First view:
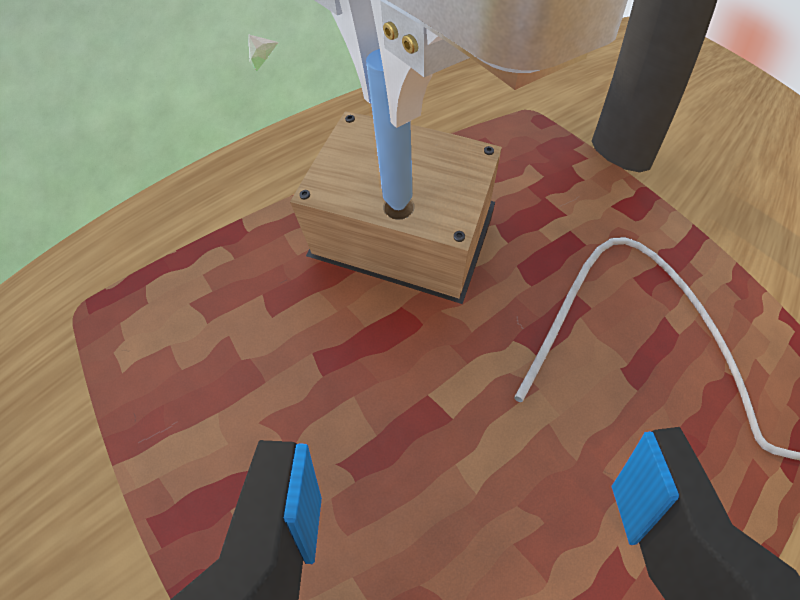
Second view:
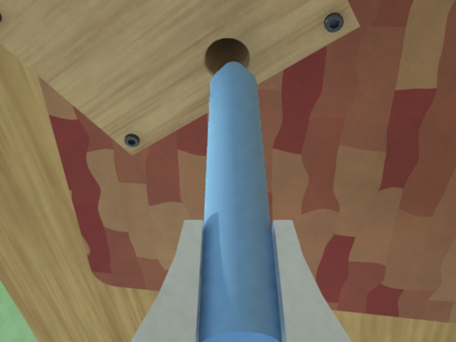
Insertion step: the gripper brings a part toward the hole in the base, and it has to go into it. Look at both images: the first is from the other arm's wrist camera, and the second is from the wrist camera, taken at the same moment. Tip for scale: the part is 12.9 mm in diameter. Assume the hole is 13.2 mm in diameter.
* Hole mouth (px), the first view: (398, 206)
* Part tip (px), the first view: (398, 204)
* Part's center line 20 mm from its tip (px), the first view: (396, 175)
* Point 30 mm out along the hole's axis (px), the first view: (395, 163)
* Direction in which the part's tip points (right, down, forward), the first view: [0.04, 0.39, 0.92]
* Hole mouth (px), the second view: (227, 59)
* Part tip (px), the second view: (233, 71)
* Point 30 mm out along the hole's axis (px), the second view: (227, 124)
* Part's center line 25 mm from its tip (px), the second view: (234, 127)
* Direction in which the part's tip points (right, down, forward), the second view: [0.00, -0.71, 0.70]
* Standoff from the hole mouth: 5 mm
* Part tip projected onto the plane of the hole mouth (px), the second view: (233, 62)
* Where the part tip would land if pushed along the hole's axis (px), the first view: (398, 210)
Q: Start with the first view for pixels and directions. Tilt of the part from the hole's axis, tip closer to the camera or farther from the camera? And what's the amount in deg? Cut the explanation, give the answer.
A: 0.1° farther
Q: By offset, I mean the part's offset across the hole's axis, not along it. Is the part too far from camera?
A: No
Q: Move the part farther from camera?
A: Yes
